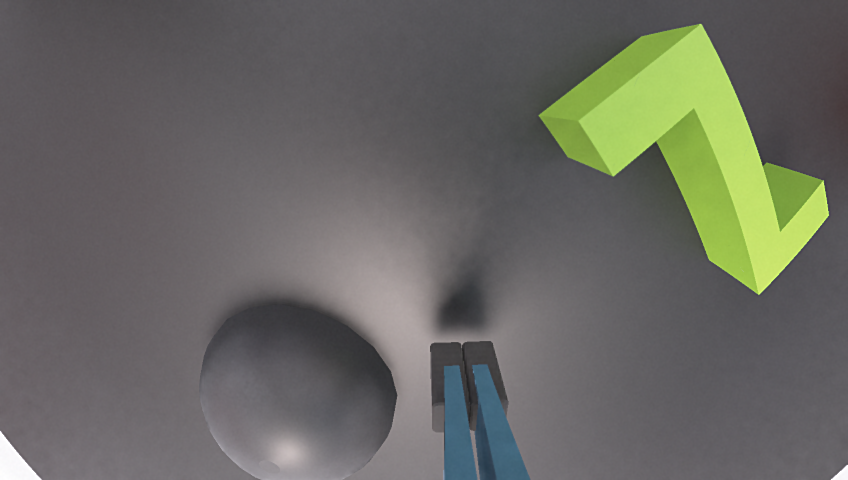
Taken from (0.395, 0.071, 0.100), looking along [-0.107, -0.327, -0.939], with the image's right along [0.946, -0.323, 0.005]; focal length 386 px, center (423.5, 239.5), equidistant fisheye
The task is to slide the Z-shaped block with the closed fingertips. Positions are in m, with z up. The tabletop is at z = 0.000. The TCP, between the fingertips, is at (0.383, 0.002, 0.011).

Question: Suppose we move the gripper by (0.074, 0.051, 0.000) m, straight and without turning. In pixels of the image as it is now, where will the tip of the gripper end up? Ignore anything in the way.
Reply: (670, 106)

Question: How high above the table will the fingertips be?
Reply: 0.011 m

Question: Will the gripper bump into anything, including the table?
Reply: Yes.
